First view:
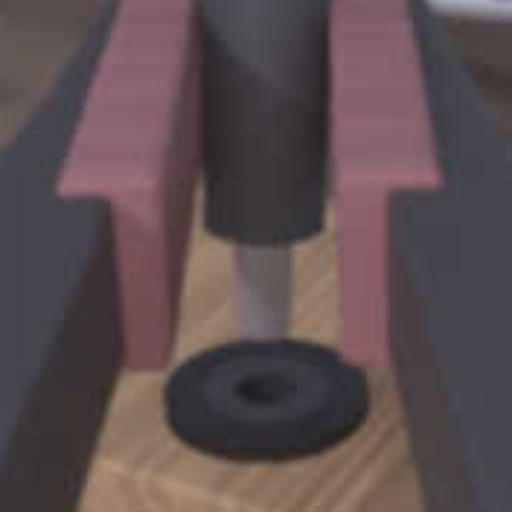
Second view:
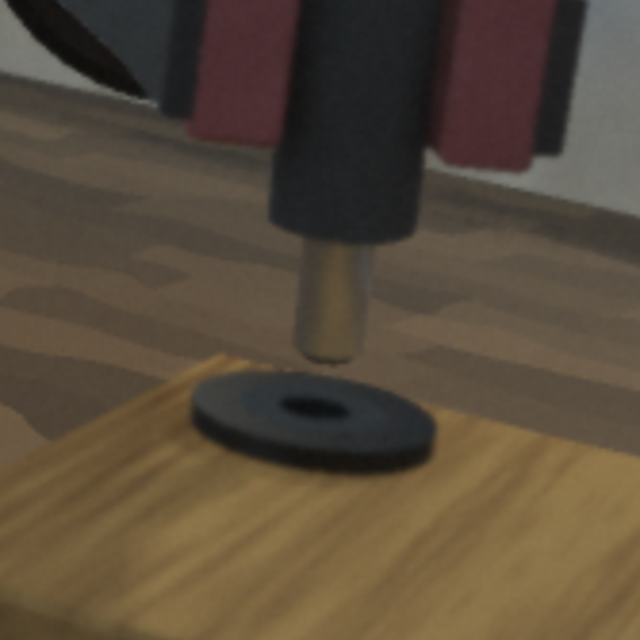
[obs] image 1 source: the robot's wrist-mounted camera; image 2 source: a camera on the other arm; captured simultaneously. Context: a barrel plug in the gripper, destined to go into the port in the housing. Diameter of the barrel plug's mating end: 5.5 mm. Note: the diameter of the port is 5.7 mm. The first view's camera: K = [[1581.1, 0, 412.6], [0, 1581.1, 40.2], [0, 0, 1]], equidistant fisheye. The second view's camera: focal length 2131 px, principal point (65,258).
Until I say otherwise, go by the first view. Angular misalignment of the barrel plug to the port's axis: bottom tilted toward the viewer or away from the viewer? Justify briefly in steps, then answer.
If it were straight, the barrel plug would be seen about 60° from end-on
It's seen about 65° from end-on
Its rear end leans 65 - 60 = 5° away from the viewer, so its bottom points toward the viewer
Answer: toward
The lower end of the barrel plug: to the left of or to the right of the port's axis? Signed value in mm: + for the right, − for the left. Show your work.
Bottom at (262,334), port at (265,388)
Gap along the axis ≈ 4.9 mm
Pushed straight in, it lands at (265,379)
Its miss has a component of 0.0 px to the left
Scale that way ≈ 10.68 px/mm
Offset = 0.0 / 10.68 = 0.0 mm
Answer: 0.0
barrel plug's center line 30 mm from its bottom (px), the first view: (267,19)
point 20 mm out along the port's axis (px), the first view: (255,194)
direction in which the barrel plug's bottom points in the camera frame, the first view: [-0.04, 0.97, 0.24]
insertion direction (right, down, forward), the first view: [0.00, 0.94, 0.33]
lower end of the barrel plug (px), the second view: (327,355)
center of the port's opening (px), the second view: (314,408)
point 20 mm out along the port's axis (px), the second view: (350,160)
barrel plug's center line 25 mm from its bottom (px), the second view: (361,39)
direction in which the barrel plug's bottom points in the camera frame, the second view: [-0.06, 0.94, 0.34]
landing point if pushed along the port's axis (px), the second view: (318,415)
